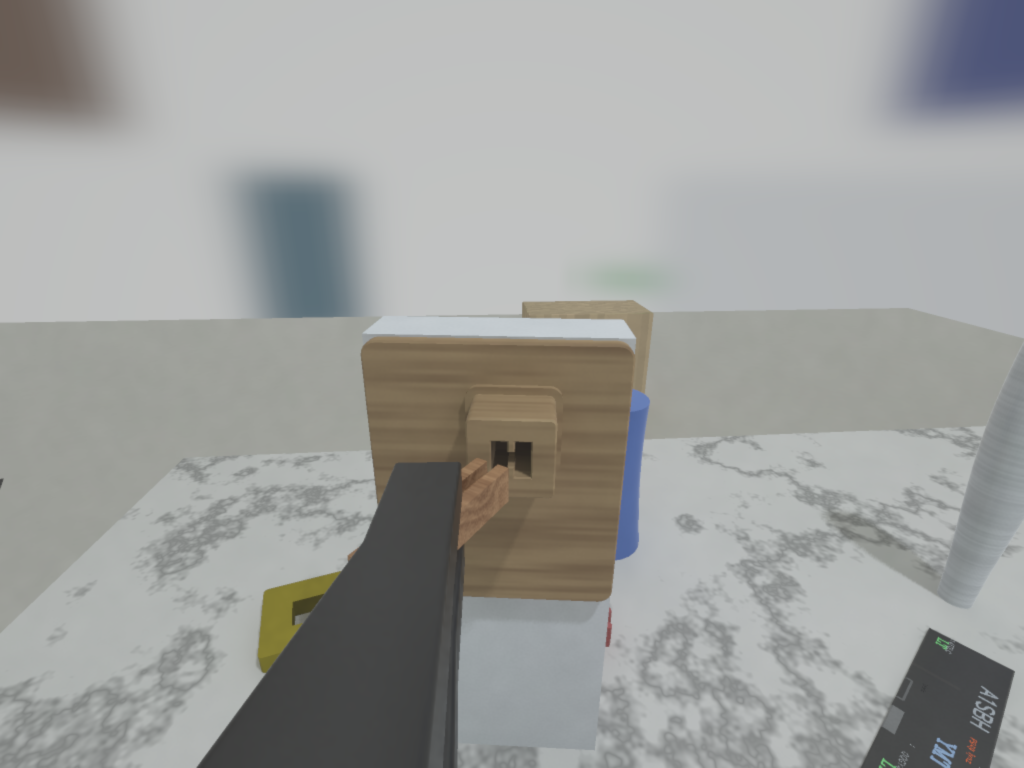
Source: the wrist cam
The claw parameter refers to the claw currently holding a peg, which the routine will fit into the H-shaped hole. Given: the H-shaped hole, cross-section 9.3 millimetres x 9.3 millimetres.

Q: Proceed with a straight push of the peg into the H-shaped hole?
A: No. Swing the peg's back end 28° to the right and 4° nearer to the camera, pivoting on its tip. Shift the peg 3 mm to the right. Then slide it straight in.
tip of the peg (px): [493, 478]
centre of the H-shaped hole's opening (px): [510, 460]
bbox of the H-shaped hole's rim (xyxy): [490, 441, 531, 477]
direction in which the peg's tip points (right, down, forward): [0.52, -0.32, 0.79]
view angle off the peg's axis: 45°
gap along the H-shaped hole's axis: 8 mm
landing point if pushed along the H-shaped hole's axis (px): [496, 459]
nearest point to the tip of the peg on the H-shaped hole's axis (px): [509, 478]
